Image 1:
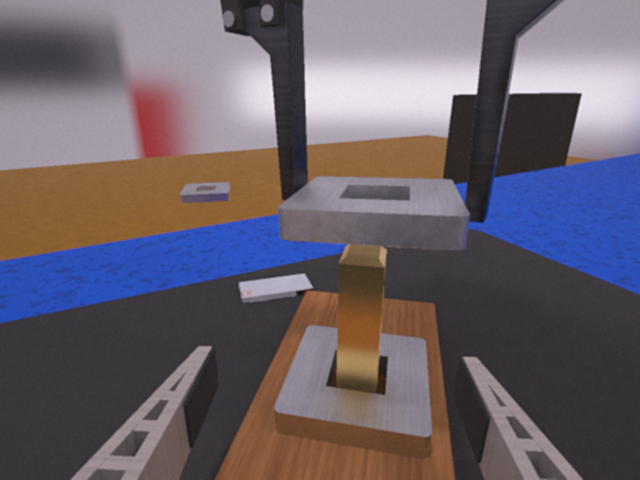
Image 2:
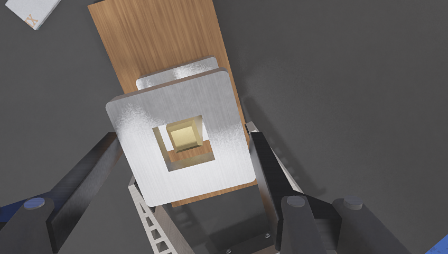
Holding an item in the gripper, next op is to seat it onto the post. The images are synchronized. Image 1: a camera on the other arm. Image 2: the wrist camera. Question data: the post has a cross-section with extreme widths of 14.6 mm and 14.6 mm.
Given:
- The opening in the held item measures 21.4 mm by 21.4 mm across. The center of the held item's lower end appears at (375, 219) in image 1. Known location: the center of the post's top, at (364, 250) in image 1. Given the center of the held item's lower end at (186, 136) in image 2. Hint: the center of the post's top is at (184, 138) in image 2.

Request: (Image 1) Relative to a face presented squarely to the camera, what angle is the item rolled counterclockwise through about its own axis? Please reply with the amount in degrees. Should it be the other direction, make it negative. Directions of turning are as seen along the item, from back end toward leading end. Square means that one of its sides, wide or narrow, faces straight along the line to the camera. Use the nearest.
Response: -4.4

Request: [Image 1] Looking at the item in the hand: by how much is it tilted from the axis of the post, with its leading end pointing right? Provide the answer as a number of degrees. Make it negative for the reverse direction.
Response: 1.3

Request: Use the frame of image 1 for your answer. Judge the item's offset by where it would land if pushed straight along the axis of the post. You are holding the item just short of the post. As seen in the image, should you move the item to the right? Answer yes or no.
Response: No

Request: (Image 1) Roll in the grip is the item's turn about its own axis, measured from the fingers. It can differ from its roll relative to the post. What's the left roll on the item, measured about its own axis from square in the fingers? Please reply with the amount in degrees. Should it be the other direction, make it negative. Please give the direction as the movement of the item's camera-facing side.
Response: -15.8

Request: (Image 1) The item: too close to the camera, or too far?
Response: Too far

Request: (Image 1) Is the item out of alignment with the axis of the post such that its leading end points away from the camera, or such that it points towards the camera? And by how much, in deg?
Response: towards, 2.5°
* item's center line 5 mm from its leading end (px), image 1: (376, 205)
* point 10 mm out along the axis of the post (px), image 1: (365, 222)
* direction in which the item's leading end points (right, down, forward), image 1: [0.02, 0.94, 0.33]
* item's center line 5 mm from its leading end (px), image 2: (185, 140)
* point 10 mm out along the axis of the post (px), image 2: (183, 147)
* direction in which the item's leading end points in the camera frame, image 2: [-0.03, -0.35, 0.94]
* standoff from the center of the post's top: 10 mm
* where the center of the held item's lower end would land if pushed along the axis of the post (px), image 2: (187, 128)
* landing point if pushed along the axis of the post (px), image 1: (374, 246)
